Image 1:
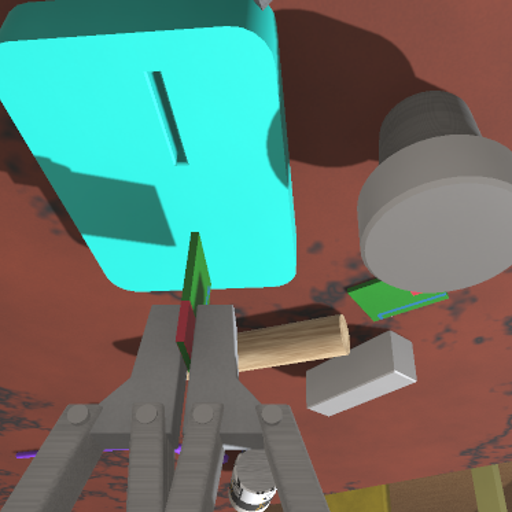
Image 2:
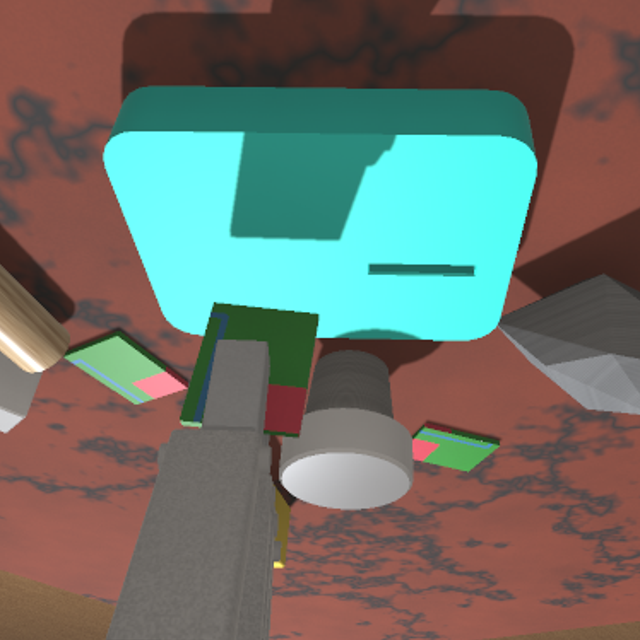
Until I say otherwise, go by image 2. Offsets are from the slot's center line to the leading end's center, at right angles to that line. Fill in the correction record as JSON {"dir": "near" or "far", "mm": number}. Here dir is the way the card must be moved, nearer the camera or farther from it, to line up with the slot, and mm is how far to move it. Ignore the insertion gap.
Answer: {"dir": "near", "mm": 4.1}

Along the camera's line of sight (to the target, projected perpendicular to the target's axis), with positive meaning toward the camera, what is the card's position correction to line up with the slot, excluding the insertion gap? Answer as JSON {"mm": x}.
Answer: {"mm": 4.1}

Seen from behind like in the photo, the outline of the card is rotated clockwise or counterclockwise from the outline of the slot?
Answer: clockwise

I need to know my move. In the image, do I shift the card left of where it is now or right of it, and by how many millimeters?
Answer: Right of it, 35.3 mm

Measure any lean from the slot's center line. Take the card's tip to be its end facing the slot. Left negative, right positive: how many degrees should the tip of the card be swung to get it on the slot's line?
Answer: -3°
